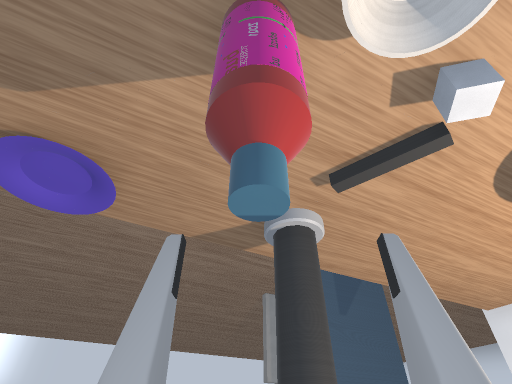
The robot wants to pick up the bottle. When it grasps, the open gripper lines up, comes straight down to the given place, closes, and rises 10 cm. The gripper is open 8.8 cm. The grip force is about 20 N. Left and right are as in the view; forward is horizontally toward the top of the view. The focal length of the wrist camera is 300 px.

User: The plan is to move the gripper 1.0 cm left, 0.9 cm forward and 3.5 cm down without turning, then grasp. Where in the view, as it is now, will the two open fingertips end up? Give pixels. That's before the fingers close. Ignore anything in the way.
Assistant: (172, 168) and (347, 167)

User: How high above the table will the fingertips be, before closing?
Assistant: 14.6 cm

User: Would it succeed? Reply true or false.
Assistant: true
